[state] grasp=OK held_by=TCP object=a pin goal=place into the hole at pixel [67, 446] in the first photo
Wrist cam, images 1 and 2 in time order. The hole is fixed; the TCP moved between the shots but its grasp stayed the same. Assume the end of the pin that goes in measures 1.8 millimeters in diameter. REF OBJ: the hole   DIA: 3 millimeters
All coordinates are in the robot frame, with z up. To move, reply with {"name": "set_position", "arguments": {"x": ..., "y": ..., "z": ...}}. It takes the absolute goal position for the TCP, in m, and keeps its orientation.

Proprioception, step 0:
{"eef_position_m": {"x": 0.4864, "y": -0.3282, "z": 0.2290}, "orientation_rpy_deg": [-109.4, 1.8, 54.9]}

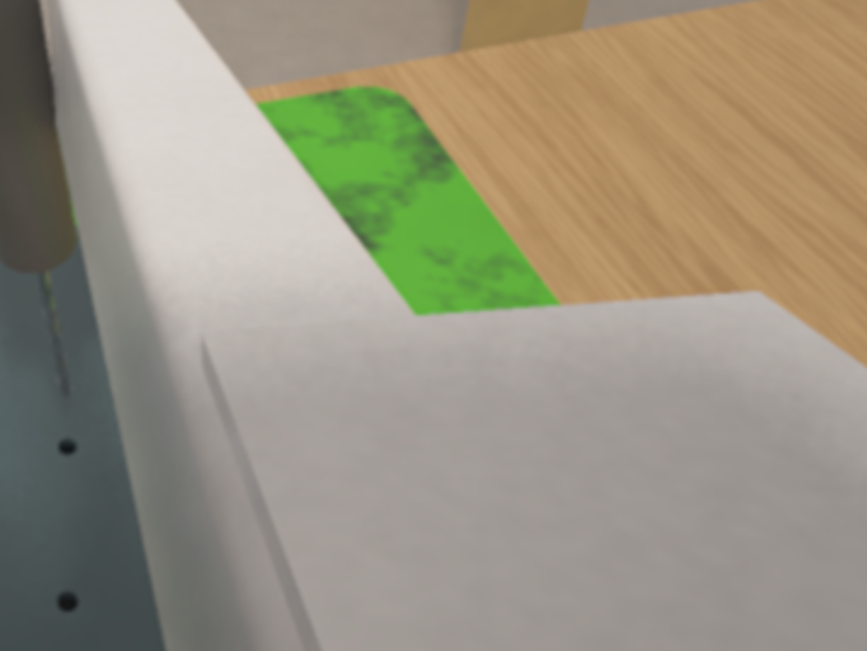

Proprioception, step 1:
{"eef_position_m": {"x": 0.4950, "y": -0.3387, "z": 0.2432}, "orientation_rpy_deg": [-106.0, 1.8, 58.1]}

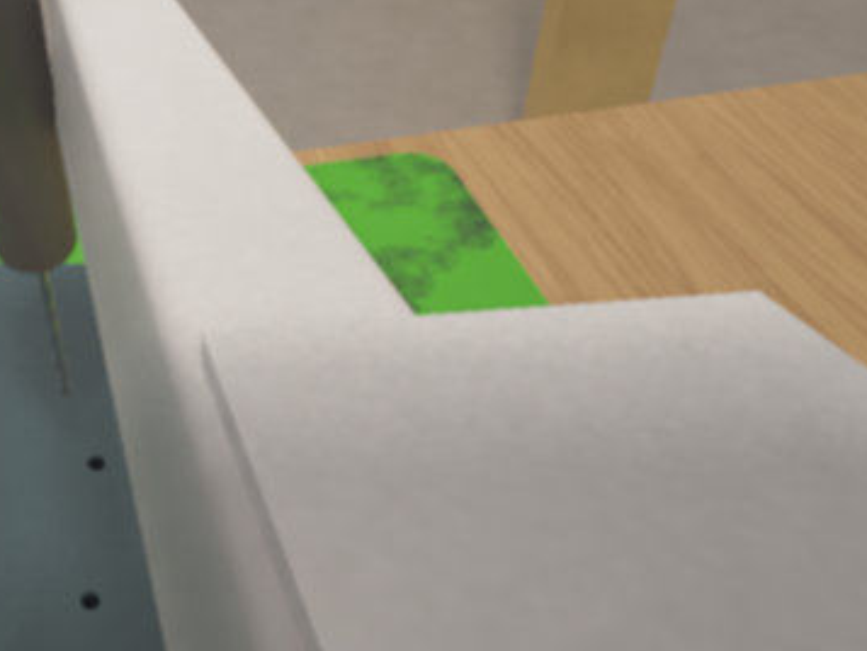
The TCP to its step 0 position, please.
{"name": "set_position", "arguments": {"x": 0.4864, "y": -0.3282, "z": 0.2290}}
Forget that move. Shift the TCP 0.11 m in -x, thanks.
{"name": "set_position", "arguments": {"x": 0.3850, "y": -0.3387, "z": 0.2432}}
